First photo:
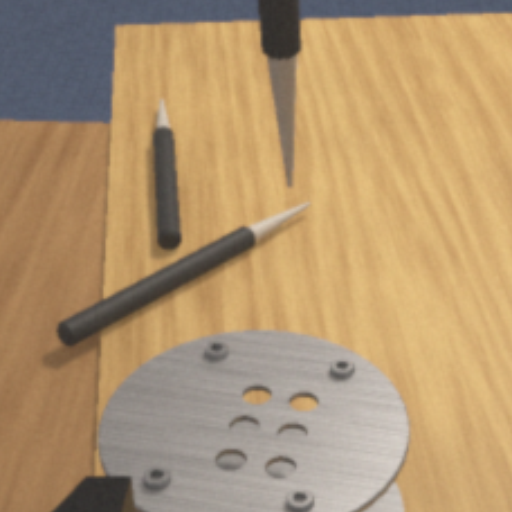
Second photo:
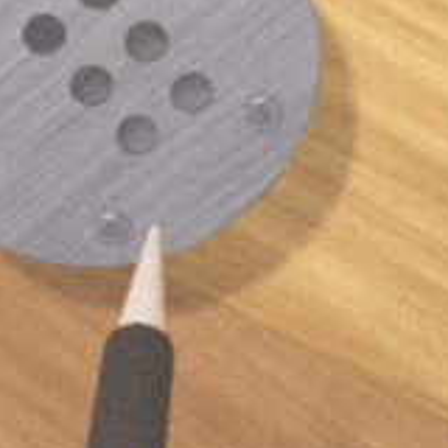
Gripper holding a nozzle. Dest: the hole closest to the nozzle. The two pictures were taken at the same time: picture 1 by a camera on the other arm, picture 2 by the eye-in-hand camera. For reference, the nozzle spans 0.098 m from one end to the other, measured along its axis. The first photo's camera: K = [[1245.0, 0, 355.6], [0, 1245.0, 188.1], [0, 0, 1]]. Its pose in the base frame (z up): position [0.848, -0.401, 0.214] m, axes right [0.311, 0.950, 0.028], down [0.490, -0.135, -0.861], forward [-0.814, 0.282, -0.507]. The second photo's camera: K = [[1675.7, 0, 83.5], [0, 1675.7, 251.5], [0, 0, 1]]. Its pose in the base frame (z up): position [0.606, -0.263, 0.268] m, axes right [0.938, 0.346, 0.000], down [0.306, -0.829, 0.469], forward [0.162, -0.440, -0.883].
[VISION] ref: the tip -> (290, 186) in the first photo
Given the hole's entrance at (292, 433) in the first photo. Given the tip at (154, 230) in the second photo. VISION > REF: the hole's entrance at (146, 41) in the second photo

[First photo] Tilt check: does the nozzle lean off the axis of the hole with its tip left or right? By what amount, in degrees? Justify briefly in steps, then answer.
Tip at (290, 186)
30 mm back along its center line: (281, 40)
If it were straight, that would be at (290, 45)
The difference has a component of 9.3 px left
At about 5.45 px/mm, that's 9.3 / 5.45 = 1.7 mm
Its rear end leans asin(1.7 / 30) = 3° that way, so its tip points right
So: 3° right
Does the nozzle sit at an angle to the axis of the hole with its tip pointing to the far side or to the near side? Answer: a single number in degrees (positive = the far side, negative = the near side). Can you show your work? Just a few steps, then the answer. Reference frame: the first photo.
If it were straight, the nozzle would be seen about 60° from end-on
It's seen about 64° from end-on
Its rear end leans 64 - 60 = 4° to the far side, so its tip points to the near side
So: -4
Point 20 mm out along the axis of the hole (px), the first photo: (292, 361)
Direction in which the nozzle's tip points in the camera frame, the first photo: [0.03, 0.90, 0.44]
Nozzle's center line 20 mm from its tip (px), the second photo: (144, 314)
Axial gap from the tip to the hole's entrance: 62.4 mm
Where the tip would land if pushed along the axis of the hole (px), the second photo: (139, 41)
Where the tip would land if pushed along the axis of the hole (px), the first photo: (289, 430)
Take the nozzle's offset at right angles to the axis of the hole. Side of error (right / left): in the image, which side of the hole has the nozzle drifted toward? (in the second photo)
Left
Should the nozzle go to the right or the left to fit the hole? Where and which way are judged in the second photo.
It should go to the right.
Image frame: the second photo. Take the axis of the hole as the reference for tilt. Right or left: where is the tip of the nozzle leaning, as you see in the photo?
right
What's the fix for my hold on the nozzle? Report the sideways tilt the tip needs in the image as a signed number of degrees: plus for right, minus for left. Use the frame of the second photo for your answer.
-6°
